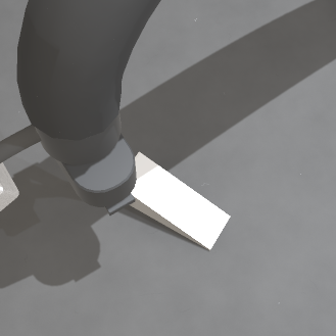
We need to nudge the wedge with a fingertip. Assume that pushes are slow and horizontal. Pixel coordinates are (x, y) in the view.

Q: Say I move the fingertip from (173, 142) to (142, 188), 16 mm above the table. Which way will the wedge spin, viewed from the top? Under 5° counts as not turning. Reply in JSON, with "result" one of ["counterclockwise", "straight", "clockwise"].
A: {"result": "counterclockwise"}
